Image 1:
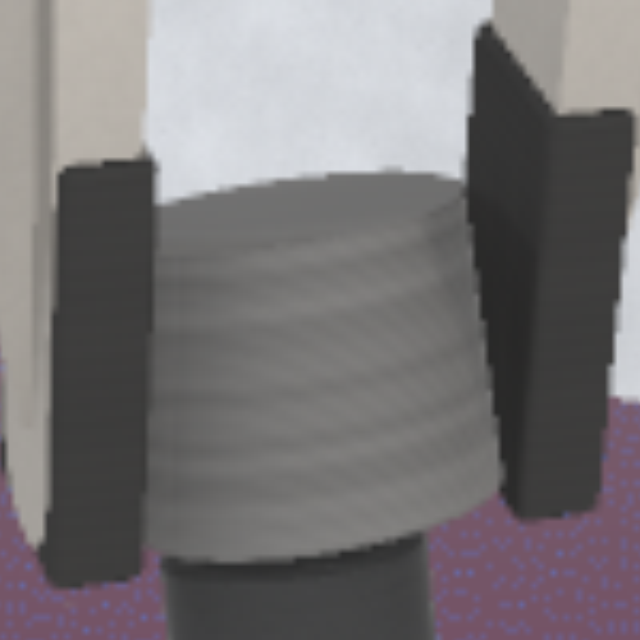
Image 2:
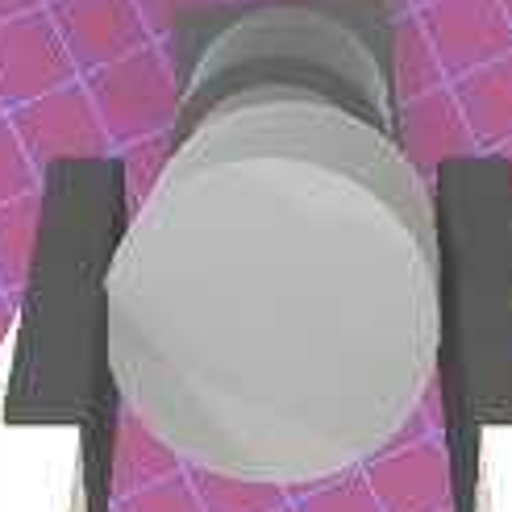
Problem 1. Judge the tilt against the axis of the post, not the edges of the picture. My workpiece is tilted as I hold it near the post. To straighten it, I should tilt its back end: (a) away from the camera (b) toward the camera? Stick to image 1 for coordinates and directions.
a

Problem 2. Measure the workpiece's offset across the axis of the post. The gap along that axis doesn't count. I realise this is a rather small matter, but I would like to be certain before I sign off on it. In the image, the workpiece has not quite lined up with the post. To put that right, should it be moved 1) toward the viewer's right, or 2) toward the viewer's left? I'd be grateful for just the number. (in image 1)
2

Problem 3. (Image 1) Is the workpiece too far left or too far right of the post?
right

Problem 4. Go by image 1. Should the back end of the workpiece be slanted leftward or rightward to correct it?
It should be slanted rightward.
